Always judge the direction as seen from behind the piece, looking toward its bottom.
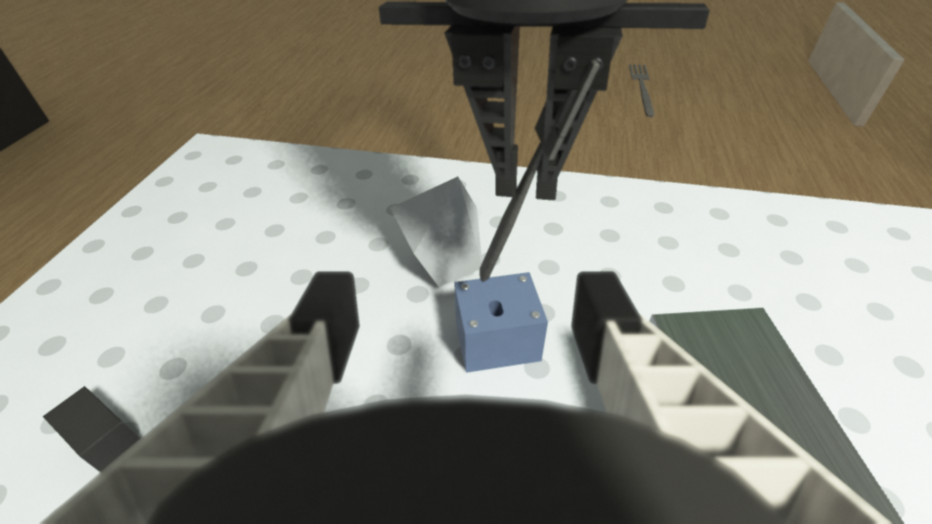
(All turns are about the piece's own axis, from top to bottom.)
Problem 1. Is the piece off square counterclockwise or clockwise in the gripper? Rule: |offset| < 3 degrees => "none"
Counterclockwise

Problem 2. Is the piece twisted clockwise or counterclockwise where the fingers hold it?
Counterclockwise
